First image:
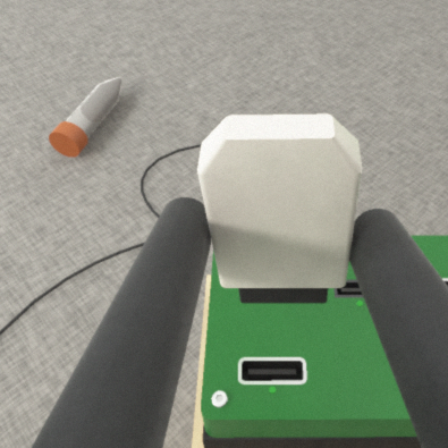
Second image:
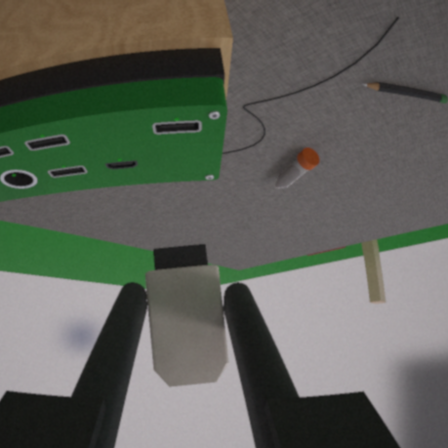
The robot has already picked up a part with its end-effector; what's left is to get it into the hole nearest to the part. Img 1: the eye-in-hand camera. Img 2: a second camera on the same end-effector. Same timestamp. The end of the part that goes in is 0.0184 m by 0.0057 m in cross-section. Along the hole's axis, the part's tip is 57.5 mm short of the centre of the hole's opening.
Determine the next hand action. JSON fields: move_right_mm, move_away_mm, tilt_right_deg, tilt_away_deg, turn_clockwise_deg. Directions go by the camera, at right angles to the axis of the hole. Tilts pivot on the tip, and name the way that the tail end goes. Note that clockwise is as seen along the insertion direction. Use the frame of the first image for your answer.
{"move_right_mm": -1.4, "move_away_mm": 6.1, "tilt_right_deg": 3, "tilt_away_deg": 0, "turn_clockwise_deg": -2}
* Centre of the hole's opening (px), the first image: [272, 370]
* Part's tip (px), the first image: [283, 291]
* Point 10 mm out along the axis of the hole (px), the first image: [273, 356]
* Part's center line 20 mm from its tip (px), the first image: [281, 236]
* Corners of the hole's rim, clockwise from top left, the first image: [241, 360], [302, 360], [303, 380], [241, 380]
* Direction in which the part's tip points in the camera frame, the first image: [0.03, 0.68, 0.73]
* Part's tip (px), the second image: [179, 248]
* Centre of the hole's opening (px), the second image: [177, 127]
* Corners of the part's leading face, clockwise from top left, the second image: [152, 248], [205, 243], [204, 248], [154, 253]
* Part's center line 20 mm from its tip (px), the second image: [185, 304]
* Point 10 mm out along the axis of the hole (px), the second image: [178, 145]
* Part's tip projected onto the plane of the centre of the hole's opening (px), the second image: [174, 118]
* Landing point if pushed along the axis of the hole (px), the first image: [275, 391]
